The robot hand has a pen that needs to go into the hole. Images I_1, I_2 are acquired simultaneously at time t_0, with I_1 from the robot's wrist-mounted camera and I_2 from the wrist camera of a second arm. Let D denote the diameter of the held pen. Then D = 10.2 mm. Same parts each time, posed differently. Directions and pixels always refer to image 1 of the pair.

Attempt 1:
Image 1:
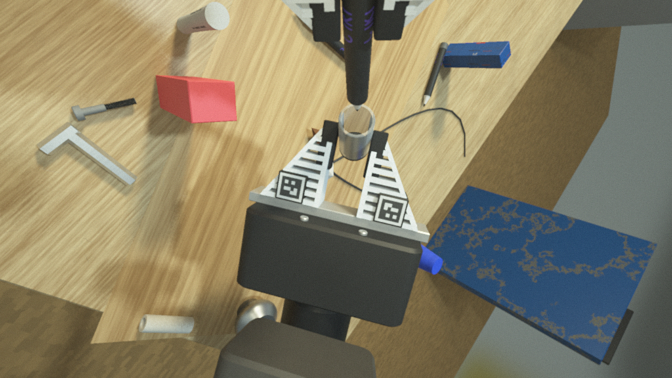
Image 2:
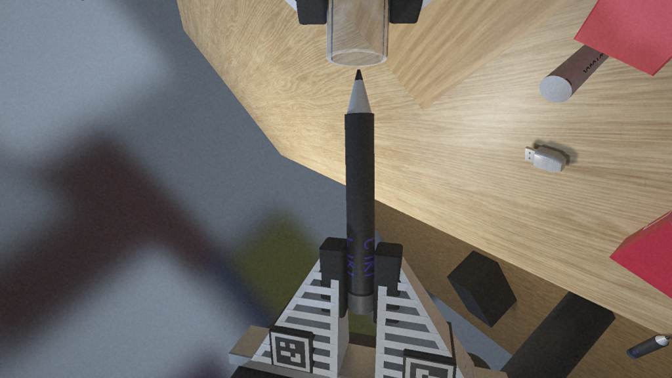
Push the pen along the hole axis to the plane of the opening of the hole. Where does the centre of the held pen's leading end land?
(357, 112)
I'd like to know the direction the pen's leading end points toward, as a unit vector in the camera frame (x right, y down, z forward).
[0.06, 0.22, 0.97]

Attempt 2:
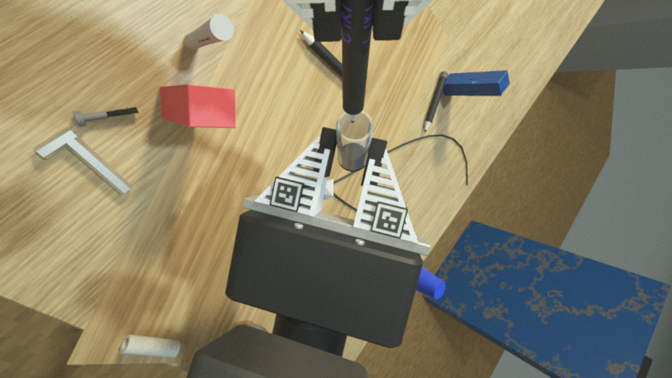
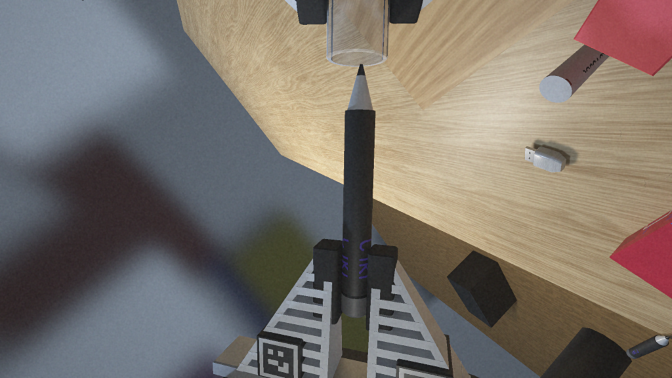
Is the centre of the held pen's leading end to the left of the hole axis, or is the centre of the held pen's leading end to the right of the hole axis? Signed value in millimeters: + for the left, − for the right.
1.3
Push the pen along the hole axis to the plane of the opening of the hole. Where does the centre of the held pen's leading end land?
(352, 123)
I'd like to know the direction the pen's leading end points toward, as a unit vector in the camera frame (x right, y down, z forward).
[0.03, 0.32, 0.95]

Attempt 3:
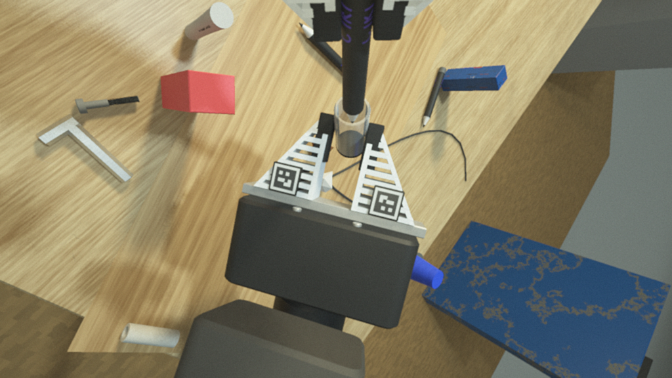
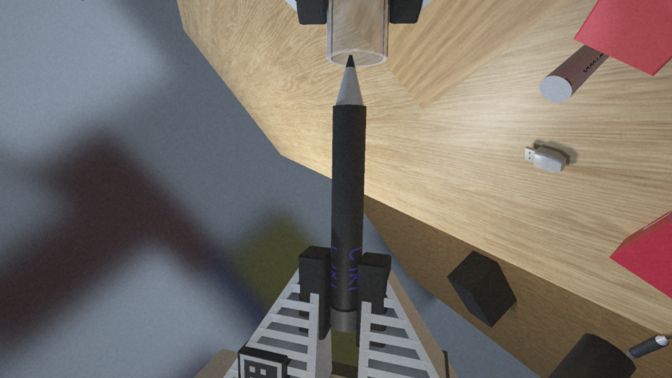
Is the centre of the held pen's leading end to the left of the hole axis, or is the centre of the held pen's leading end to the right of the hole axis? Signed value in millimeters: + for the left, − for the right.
-0.4
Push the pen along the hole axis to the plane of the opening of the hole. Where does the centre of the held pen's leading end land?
(352, 123)
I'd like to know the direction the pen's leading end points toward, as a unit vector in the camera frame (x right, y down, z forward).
[0.03, 0.33, 0.94]

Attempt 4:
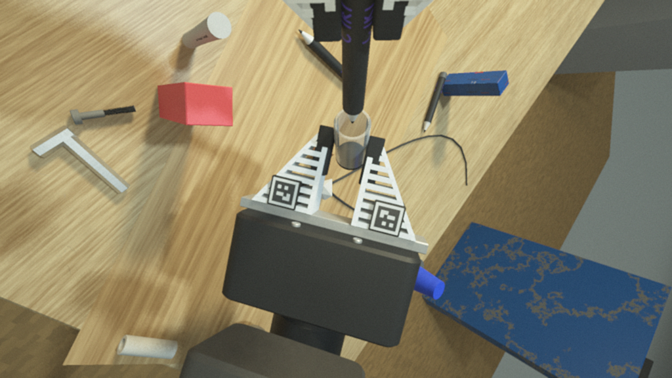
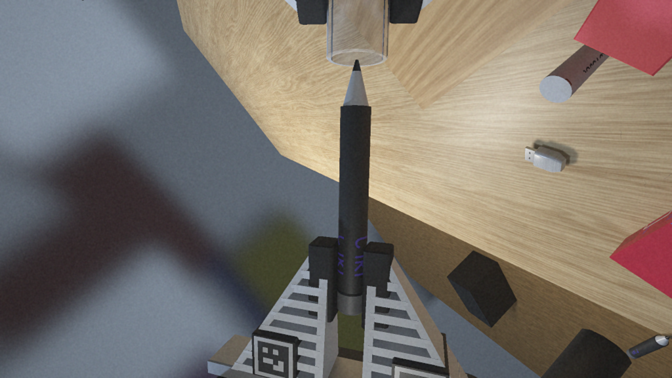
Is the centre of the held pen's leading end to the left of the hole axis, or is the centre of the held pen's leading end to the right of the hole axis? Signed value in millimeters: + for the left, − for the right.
0.0
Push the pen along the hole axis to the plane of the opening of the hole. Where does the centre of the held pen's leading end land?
(352, 122)
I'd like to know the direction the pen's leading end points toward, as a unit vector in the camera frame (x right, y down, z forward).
[0.03, 0.33, 0.94]
